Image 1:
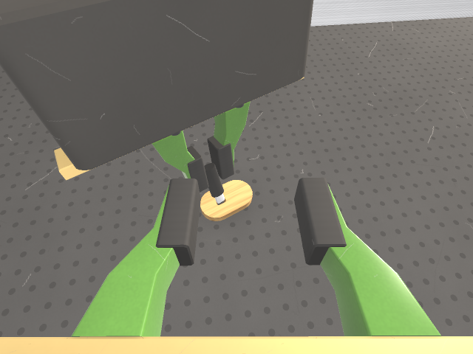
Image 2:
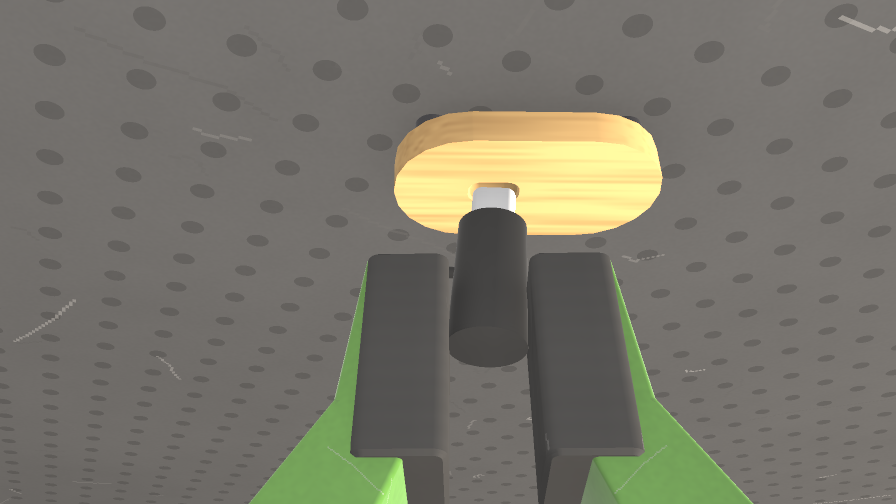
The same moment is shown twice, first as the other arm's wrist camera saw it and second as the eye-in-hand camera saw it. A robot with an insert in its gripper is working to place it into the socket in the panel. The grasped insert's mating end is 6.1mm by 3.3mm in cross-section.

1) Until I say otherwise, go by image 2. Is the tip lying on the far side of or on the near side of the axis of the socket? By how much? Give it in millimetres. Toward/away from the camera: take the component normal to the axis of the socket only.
0.0 mm
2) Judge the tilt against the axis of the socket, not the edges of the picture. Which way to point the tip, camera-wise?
Toward the camera.
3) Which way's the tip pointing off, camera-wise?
Away from the camera.
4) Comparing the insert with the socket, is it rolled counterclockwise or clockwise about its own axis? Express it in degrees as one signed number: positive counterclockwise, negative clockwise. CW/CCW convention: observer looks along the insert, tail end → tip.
+3
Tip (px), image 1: (220, 200)
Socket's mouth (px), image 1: (220, 201)
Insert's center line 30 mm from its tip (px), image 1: (207, 167)
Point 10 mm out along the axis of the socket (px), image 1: (220, 193)
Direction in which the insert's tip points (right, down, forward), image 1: [0.23, 0.74, 0.64]
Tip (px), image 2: (494, 196)
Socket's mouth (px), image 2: (493, 192)
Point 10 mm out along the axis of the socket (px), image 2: (496, 250)
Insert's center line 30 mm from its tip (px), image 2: (487, 346)
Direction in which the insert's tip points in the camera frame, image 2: [0.07, -0.62, 0.78]
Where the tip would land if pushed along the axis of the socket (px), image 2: (493, 192)
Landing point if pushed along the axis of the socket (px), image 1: (220, 201)
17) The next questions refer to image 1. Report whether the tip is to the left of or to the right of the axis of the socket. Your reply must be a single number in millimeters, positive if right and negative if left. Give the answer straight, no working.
0.0
